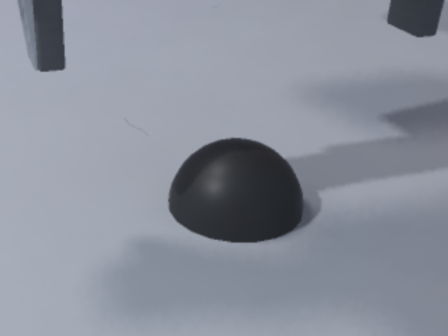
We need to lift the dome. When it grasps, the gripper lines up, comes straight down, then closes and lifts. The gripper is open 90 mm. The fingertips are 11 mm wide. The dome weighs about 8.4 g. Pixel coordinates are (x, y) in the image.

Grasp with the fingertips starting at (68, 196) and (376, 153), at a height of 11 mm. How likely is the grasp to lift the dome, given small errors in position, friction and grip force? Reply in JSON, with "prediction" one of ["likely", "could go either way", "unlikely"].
{"prediction": "could go either way"}
